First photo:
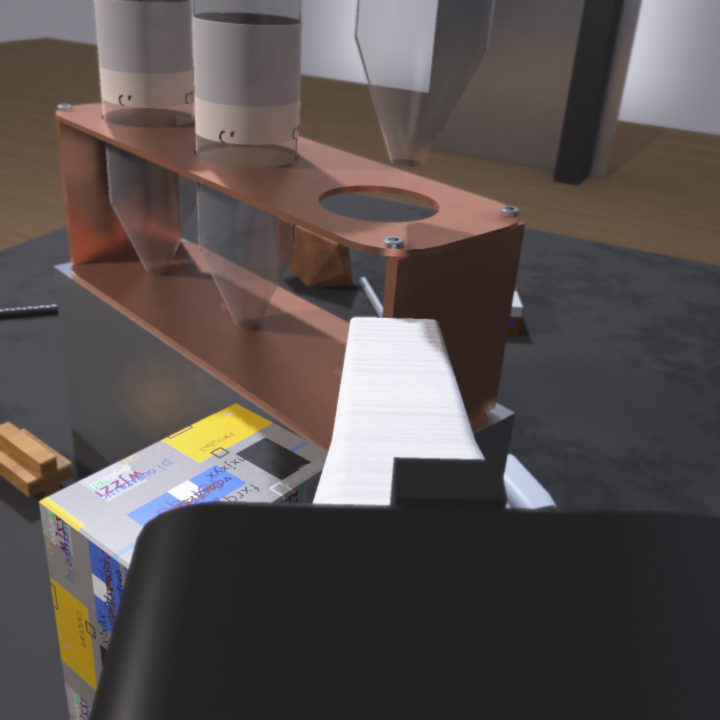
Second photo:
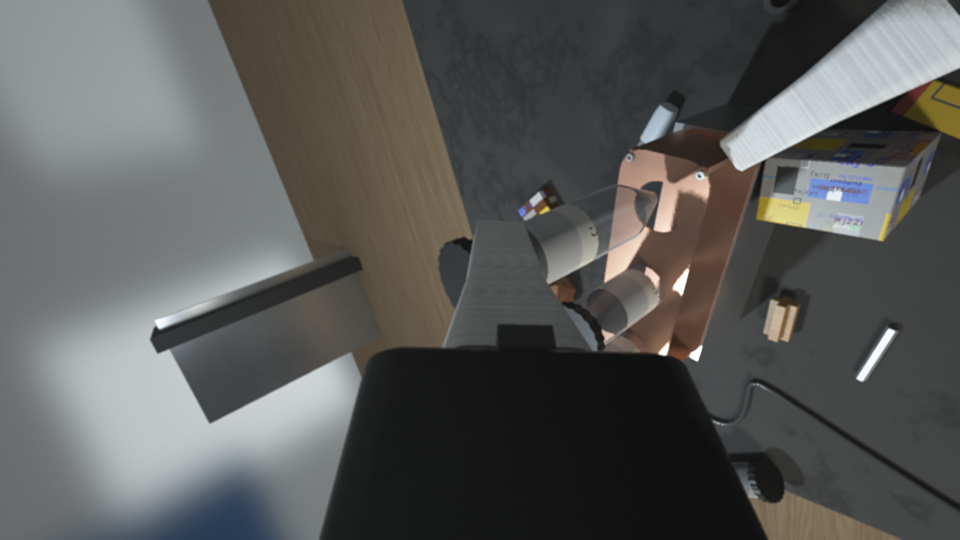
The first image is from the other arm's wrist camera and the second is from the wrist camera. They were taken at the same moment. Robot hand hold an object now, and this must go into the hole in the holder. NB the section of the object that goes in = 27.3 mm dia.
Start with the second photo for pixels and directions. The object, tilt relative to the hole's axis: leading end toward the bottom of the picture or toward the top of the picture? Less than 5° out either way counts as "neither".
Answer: neither
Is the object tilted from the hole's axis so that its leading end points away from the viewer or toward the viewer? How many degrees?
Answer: Toward, 1°
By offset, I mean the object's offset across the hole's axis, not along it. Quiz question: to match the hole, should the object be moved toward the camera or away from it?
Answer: Away from it
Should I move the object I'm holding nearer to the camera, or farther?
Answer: I should move it farther.
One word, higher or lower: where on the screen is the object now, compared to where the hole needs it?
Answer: higher
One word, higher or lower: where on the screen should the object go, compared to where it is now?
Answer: lower
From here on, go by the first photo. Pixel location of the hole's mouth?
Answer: (379, 202)
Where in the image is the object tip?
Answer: (406, 162)
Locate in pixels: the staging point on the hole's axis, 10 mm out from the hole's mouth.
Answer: (382, 159)
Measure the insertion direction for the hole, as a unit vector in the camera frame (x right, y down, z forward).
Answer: [-0.06, 0.89, 0.46]
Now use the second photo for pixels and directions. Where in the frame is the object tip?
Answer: (651, 198)
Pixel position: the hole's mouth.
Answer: (657, 207)
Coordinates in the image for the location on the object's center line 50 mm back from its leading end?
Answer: (583, 230)
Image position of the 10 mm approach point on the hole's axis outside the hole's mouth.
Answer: (647, 213)
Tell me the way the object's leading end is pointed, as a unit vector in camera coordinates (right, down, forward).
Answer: [0.79, -0.36, 0.49]
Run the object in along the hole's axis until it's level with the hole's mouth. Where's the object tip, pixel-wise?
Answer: (664, 191)
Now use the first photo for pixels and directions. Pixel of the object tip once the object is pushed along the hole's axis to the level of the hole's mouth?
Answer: (402, 214)
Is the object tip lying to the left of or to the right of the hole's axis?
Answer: Right
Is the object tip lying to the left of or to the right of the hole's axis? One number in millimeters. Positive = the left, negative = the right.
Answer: -5.5
